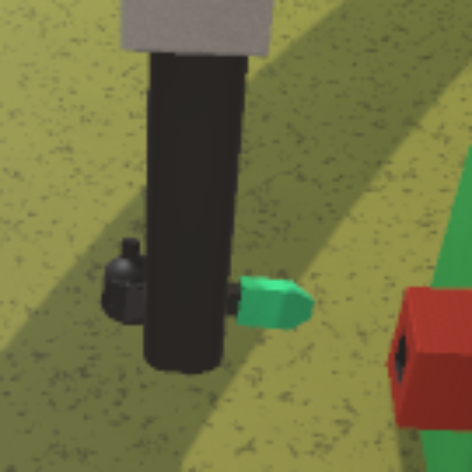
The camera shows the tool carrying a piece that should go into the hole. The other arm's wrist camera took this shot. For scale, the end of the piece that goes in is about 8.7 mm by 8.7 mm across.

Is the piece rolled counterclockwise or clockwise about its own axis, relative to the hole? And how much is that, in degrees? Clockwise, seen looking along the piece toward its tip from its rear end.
Unclear from this view: probably between 6° clockwise and 36° counterclockwise. A closer look or another angle would help.
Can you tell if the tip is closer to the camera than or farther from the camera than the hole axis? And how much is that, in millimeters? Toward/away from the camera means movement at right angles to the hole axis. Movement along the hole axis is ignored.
Hard to tell from this view: probably between 1 mm closer and 15 mm farther. I'd look again from closer, or from another side.
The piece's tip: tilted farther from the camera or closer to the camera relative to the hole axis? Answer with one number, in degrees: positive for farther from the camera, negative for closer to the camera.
2
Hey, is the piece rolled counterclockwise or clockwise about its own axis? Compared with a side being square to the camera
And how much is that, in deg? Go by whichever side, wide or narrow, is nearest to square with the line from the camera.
Unclear from this view: probably between 38° clockwise and 3° counterclockwise. A closer look or another angle would help.
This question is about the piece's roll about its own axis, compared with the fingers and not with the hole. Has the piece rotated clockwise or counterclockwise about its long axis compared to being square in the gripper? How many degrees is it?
Can't tell exactly from this view: somewhere between 2° counterclockwise and 43° counterclockwise. A closer look or another angle would help.
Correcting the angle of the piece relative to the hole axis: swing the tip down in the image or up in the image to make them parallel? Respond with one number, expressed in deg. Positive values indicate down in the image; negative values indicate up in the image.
-3
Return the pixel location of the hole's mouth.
(400, 357)
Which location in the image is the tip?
(311, 307)
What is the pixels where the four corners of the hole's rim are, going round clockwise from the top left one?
(402, 328), (407, 355), (398, 386), (394, 359)
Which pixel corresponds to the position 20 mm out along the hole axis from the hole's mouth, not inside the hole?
(309, 353)
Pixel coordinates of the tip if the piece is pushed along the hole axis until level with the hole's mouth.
(399, 311)
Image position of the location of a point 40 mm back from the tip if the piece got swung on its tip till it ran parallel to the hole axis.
(134, 299)
